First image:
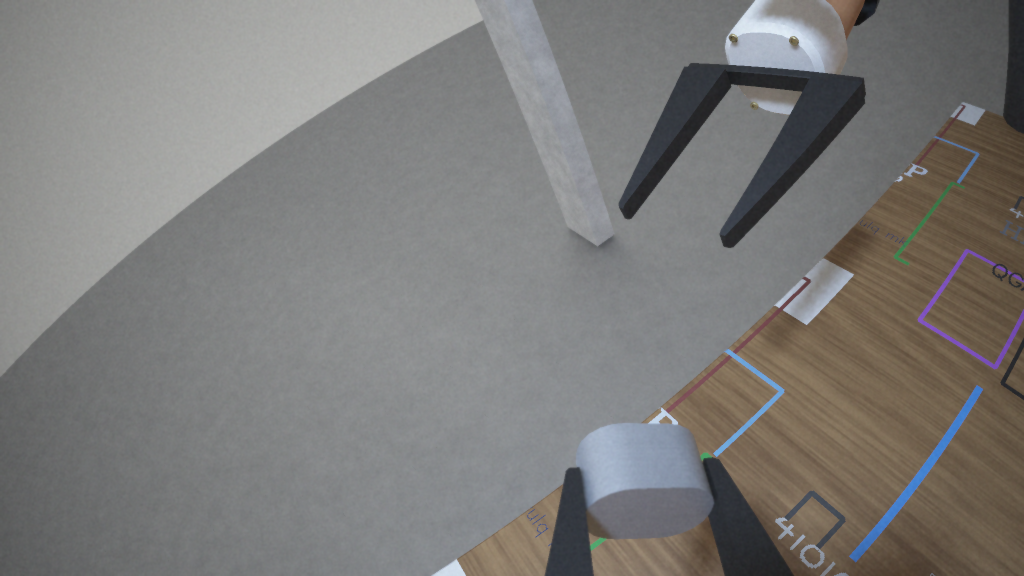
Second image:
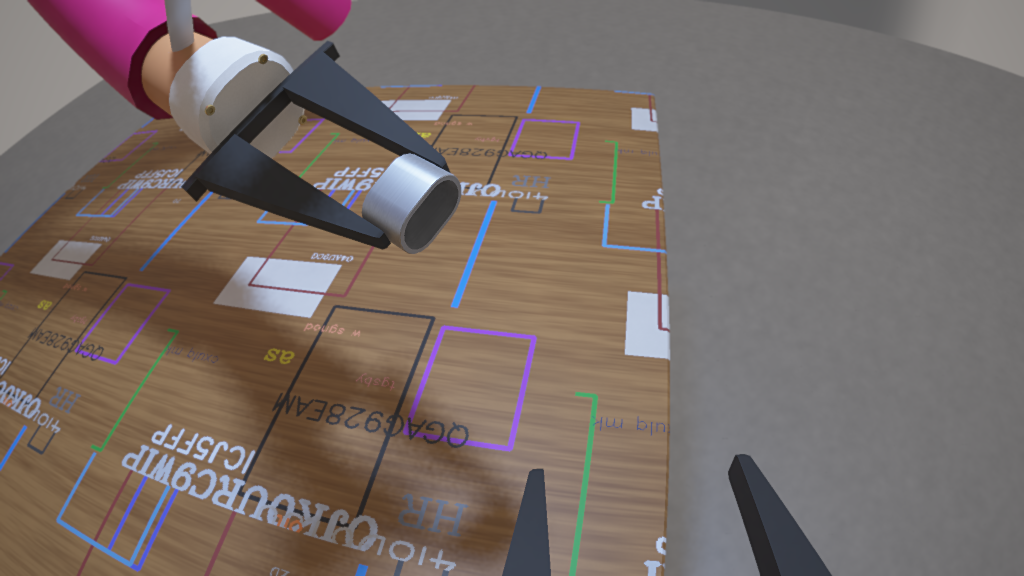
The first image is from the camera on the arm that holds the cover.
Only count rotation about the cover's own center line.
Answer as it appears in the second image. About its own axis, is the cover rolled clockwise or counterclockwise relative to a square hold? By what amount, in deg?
counterclockwise, 6°

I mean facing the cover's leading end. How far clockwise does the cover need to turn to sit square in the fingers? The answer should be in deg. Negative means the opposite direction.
6

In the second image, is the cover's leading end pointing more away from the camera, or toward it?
toward
